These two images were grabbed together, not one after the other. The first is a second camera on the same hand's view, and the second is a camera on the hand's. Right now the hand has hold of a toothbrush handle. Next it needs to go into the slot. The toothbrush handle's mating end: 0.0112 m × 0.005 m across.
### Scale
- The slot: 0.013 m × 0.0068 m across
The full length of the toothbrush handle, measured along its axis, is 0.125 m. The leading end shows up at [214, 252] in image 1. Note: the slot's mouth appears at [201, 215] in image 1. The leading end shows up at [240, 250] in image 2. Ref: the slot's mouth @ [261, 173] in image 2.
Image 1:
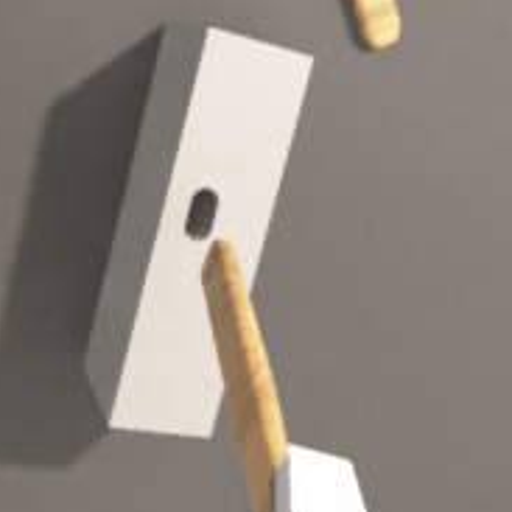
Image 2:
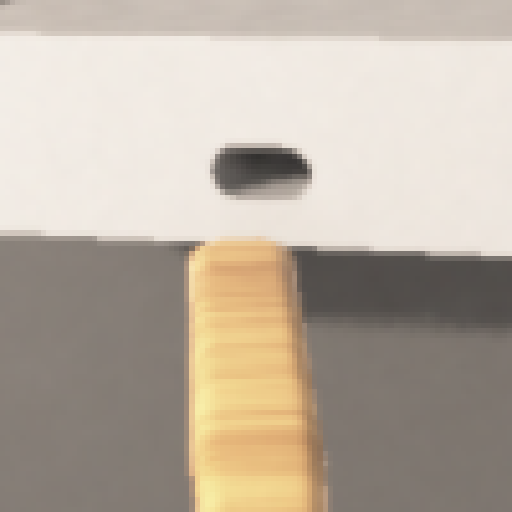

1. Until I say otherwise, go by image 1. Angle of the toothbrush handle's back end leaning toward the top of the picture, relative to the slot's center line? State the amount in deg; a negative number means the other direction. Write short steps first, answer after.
Leading end at [214, 252]
50 mm back along its center line: [253, 408]
If it were straight, that would be at [303, 332]
The difference has a component of 75.9 px toward the bottom of the picture
At about 5.68 px/mm, that's 75.9 / 5.68 = 13.4 mm
Its back end leans asin(13.4 / 50) = 16° that way, so its leading end points toward the top of the picture
Answer: -16

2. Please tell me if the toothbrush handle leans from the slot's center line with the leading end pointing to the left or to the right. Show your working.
Leading end at [214, 252]
50 mm back along its center line: [253, 408]
If it were straight, that would be at [303, 332]
The difference has a component of 44.6 px to the left
At about 5.82 px/mm, that's 44.6 / 5.82 = 7.7 mm
Its back end leans asin(7.7 / 50) = 9° that way, so its leading end points to the right
Answer: Right

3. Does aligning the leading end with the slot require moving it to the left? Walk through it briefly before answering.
Leading end at [214, 252], slot at [201, 215]
Gap along the axis ≈ 22.4 mm
Pushed straight in, it lands at [187, 227]
Its miss has a component of 14.7 px to the left
Scale that way ≈ 4.19 px/mm
Offset = 14.7 / 4.19 = 3.5 mm
Answer: No

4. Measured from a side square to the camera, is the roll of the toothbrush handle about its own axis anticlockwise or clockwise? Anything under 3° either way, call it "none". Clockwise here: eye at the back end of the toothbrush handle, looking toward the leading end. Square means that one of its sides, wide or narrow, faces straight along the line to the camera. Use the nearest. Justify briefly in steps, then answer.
Across its leading end, its midline runs from [208, 250] to [221, 254]
Square to the camera, that would run from [207, 254] to [221, 250]
So it's rolled about 32° clockwise
Answer: Clockwise

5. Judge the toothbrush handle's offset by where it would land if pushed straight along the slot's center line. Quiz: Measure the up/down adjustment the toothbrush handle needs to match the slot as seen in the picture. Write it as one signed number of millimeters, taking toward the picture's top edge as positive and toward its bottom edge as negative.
+2.8 mm
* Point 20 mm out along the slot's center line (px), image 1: [227, 235]
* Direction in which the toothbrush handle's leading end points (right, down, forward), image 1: [-0.18, -0.52, 0.83]
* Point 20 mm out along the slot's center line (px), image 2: [214, 220]
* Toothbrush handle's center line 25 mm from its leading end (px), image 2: [248, 345]
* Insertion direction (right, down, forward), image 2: [0.25, -0.33, 0.91]
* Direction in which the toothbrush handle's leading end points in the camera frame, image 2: [-0.05, -0.40, 0.91]
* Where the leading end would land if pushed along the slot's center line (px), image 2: [290, 194]

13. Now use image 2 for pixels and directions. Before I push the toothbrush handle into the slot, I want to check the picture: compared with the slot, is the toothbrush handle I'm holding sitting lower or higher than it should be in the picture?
lower

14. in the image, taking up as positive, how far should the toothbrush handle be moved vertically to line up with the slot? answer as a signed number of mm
+2.5 mm

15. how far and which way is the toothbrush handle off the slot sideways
3.7 mm right

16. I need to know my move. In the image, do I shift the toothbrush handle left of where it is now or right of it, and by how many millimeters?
Left of it, 3.7 mm
